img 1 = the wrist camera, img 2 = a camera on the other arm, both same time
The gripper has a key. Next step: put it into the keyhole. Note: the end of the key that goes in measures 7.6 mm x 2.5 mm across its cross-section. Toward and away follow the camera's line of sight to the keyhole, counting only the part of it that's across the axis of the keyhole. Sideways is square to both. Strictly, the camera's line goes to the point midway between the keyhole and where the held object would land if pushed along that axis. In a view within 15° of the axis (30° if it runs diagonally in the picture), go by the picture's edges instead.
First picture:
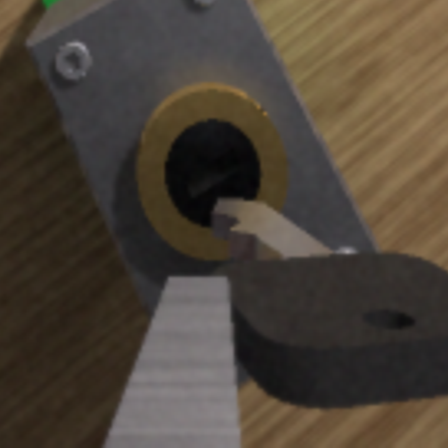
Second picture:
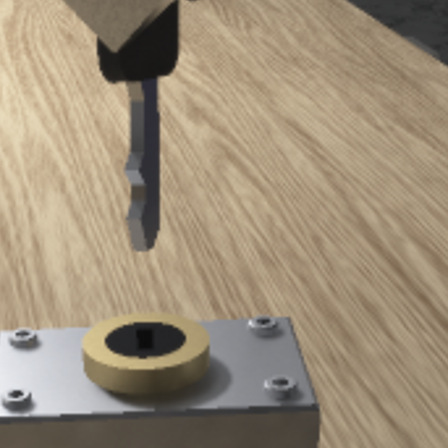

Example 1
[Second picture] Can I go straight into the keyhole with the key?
No. Tilt the key's tail end 11° toward the camera, pivoting on its tip. Roll it 28° counterclockwise, as seen from its tail end. Then slide it straight in.
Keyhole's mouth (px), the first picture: (212, 172)
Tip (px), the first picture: (227, 211)
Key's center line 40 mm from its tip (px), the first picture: (372, 331)
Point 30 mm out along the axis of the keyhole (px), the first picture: (241, 256)
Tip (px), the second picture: (143, 249)
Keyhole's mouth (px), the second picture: (145, 339)
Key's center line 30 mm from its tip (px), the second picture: (140, 53)
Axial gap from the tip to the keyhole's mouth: 16.2 mm
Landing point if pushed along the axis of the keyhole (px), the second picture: (144, 339)
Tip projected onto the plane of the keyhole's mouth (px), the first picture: (213, 171)
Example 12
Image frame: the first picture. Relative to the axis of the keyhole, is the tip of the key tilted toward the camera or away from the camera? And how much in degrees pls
Away, 1°
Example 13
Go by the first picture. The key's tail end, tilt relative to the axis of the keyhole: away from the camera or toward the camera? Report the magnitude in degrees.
Toward, 1°
